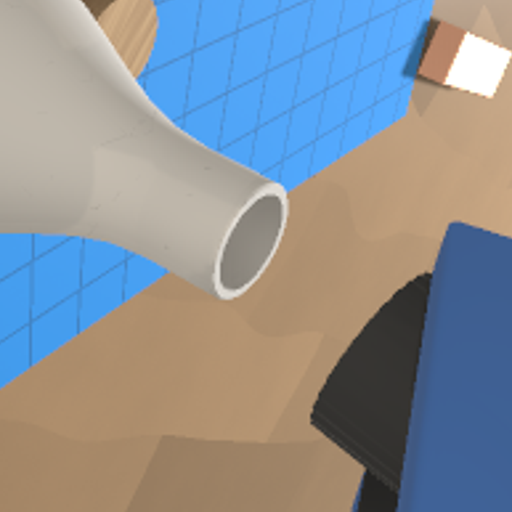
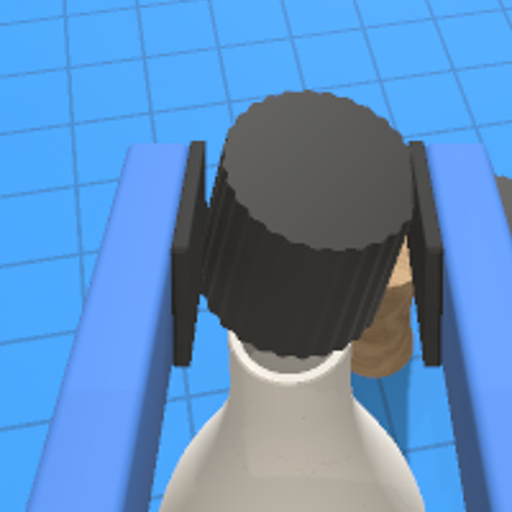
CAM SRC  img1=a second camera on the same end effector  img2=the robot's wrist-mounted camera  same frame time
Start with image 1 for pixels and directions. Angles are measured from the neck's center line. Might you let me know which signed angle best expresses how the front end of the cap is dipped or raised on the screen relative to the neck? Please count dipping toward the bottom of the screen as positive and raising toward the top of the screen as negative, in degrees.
-10°
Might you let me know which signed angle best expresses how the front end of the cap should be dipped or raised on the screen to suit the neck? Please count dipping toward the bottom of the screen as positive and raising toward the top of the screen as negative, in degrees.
+10°
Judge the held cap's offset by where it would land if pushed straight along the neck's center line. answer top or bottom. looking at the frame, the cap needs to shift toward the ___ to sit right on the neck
top
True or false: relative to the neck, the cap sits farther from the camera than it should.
False
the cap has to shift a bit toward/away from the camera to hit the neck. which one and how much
away, 6.5 mm
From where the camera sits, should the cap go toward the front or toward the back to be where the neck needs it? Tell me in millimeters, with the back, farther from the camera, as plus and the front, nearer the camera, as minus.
+6.5 mm
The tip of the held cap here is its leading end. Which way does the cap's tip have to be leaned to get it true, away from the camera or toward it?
Away
